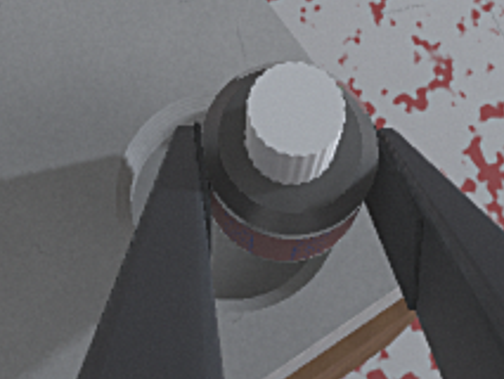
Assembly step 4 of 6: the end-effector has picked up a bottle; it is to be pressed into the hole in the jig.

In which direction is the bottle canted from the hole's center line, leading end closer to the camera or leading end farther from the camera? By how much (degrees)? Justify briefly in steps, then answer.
If it were straight, the bottle would be seen about 19° from end-on
It's seen about 14° from end-on
Its rear end leans 19 - 14 = 5° closer to the camera, so its leading end points farther from the camera
Answer: Farther, 5 degrees
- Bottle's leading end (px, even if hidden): (280, 184)
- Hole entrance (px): (227, 195)
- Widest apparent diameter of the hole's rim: 198 px
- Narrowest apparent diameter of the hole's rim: 188 px
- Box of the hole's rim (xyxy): [131, 104, 325, 295]
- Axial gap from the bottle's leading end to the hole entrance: 5.0 mm
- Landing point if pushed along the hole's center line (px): (277, 195)
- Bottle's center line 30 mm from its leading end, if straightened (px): (309, 94)
